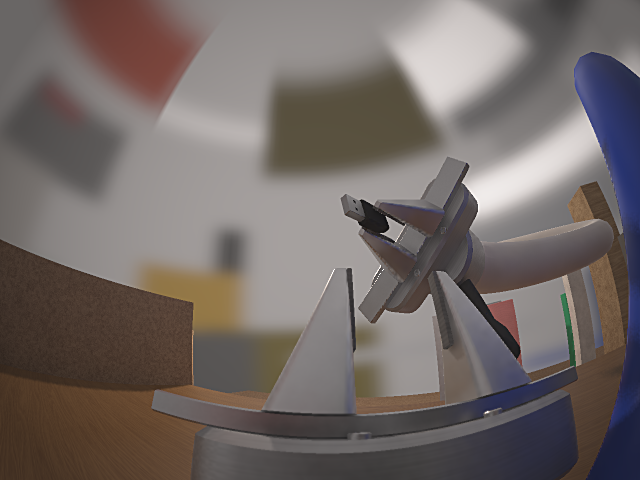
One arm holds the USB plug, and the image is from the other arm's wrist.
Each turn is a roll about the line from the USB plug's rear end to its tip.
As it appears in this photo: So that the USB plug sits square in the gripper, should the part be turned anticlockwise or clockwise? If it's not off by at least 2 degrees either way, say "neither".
anticlockwise
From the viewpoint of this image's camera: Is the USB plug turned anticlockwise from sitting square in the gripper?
no
